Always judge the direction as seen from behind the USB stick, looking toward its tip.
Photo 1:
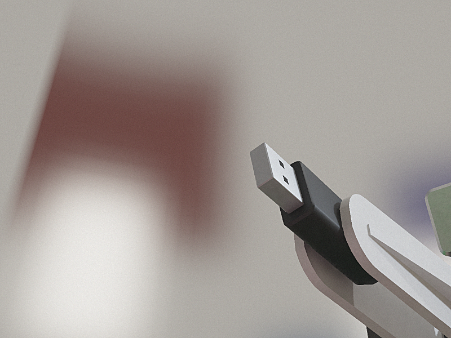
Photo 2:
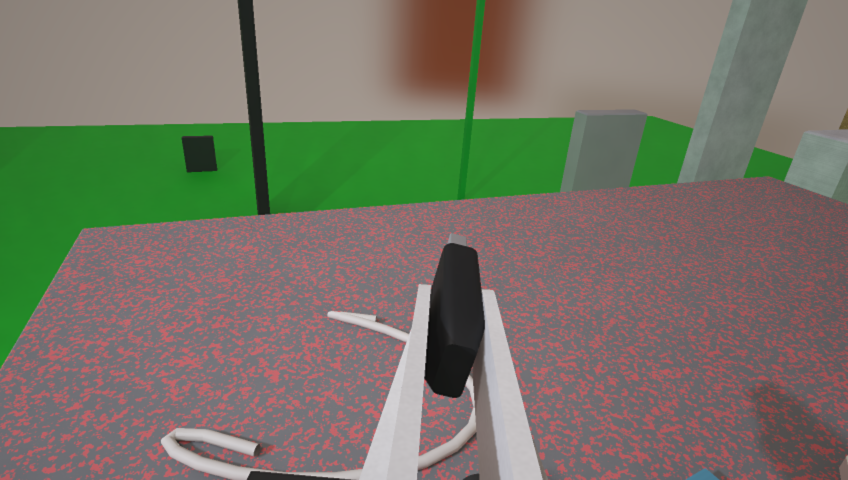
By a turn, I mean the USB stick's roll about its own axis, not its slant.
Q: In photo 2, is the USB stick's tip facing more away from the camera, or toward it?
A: away
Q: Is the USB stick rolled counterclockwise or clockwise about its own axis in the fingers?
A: clockwise
